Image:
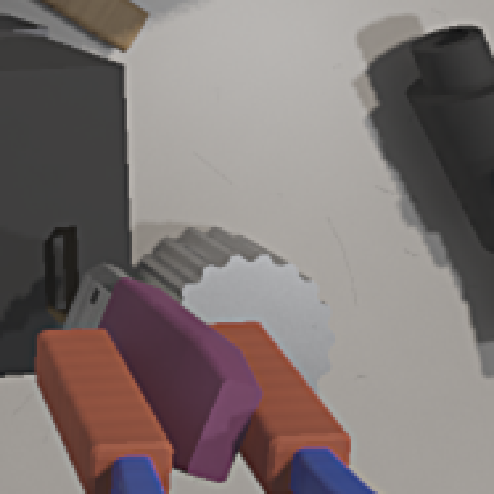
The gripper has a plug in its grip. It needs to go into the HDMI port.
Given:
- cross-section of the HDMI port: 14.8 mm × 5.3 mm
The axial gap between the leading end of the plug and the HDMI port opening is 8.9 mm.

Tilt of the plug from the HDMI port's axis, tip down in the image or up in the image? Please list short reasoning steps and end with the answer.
Tip at (85, 306)
30 mm back along its center line: (210, 419)
If it were straight, that would be at (179, 396)
The difference has a component of 24.8 px down in the image
At about 8.33 px/mm, that's 24.8 / 8.33 = 3.0 mm
Its rear end leans asin(3.0 / 30) = 6° that way, so its tip points up in the image
Answer: up

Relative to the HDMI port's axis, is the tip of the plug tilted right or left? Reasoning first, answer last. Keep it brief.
Tip at (85, 306)
30 mm back along its center line: (210, 419)
If it were straight, that would be at (179, 396)
The difference has a component of 33.1 px right
At about 8.23 px/mm, that's 33.1 / 8.23 = 4.0 mm
Its rear end leans asin(4.0 / 30) = 8° that way, so its tip points left
Answer: left

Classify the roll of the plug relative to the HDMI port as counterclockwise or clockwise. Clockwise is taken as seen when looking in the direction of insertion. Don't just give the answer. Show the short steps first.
Across its tip, its midline runs from (67, 351) to (103, 262)
Matched to the HDMI port, that would run from (84, 352) to (85, 260)
So it's rolled about 24° clockwise
Answer: clockwise

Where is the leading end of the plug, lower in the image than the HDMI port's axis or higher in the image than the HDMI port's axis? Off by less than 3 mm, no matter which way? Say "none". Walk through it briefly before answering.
Tip at (85, 306), HDMI port at (61, 275)
Gap along the axis ≈ 8.9 mm
Pushed straight in, it lands at (63, 286)
Its miss has a component of 11.0 px down in the image
Scale that way ≈ 6.5 px/mm
Offset = 11.0 / 6.5 = 1.7 mm
Answer: none
